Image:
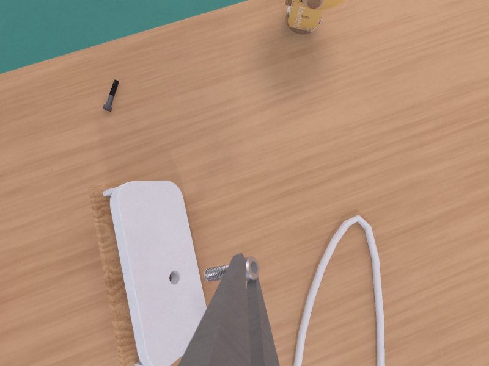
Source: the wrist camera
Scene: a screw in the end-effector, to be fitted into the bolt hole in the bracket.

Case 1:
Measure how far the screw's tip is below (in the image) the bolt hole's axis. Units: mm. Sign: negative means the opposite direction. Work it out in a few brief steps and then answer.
Tip at [208, 274], bolt hole at [174, 277]
Gap along the axis ≈ 27.5 mm
Pushed straight in, it lands at [176, 278]
Its miss has a component of 0.8 px toward the bottom of the picture
Scale that way ≈ 1.62 px/mm
Offset = 0.8 / 1.62 = 0.5 mm
So: 0.5
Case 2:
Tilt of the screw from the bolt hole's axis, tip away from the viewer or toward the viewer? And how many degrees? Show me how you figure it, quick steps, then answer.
Tip at [208, 274]
30 mm back along its center line: [250, 268]
If it were straight, that would be at [250, 270]
The difference has a component of 0.3 px toward the viewer
At about 1.01 px/mm, that's 0.3 / 1.01 = 0.3 mm
Its back end leans asin(0.3 / 30) = 1° that way, so its tip points away from the viewer
So: Away, 1°
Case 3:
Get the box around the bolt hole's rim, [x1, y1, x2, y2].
[169, 270, 179, 284]
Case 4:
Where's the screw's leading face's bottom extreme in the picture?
[209, 281]
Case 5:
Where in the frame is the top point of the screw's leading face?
[207, 268]
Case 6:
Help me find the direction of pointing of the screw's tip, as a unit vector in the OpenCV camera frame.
[-0.82, 0.28, 0.51]
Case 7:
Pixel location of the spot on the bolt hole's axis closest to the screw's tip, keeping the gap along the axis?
[206, 274]
